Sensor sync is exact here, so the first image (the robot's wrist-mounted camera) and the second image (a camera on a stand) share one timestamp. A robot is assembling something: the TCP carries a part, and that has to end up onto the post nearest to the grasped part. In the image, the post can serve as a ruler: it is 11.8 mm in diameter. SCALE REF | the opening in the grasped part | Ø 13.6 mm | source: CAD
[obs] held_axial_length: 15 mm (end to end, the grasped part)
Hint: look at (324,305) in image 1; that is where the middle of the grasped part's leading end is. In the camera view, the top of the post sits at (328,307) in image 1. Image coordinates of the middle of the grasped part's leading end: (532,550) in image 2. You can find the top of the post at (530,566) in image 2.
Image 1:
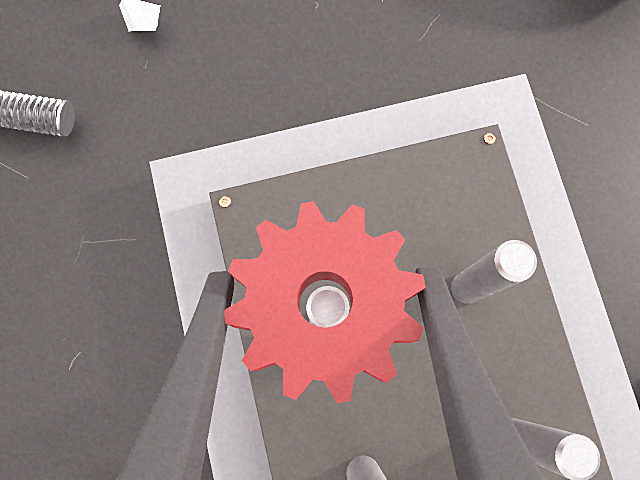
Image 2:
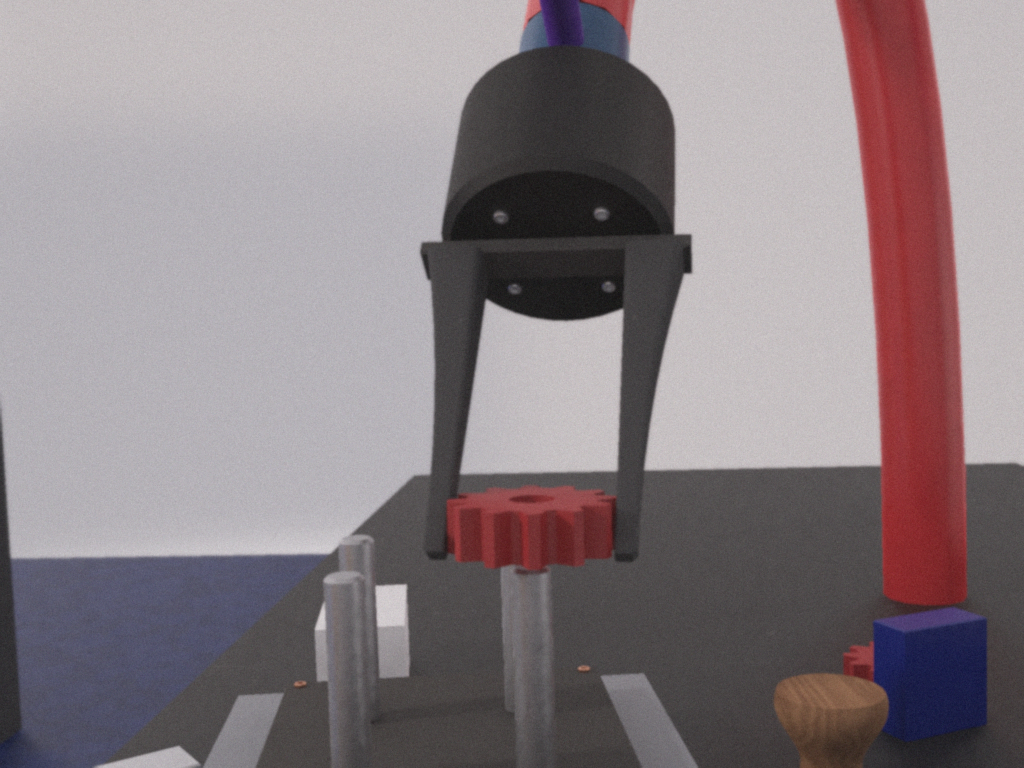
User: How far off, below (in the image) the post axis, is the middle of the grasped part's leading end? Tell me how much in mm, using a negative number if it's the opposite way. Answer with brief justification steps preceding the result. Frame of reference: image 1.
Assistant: Leading end at (324,305), post at (328,307)
Gap along the axis ≈ 4.7 mm
Pushed straight on, it lands at (324,306)
Its miss has a component of 0.1 px toward the top of the picture
Scale that way ≈ 3.66 px/mm
Offset = 0.1 / 3.66 = 0.0 mm
Answer: 0.0
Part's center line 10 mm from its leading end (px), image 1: (324,301)
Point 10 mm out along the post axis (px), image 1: (328,303)
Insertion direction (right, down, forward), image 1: [0.00, 0.20, 0.98]
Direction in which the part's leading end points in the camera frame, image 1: [0.01, 0.20, 0.98]
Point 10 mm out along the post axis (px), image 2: (529,532)
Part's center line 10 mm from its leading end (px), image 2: (532,516)
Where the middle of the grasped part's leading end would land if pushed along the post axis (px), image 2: (533,566)
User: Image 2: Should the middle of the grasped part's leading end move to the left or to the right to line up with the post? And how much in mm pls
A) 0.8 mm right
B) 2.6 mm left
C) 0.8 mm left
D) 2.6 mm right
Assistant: C
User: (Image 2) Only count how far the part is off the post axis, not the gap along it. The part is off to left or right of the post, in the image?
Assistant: Right
